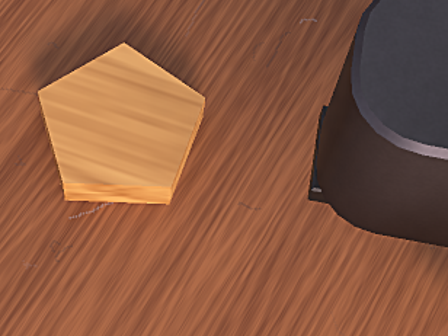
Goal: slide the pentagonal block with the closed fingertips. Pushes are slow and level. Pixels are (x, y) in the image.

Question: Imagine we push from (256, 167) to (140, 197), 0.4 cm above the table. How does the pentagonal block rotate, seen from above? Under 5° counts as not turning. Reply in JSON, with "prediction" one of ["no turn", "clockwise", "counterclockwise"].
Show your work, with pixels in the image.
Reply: In the image, it goes mostly left.
The center of mass is at (120, 128).
The push's line passes below the center of mass.
Pushing left, below the center of mass, turns it clockwise.
Answer: {"prediction": "clockwise"}
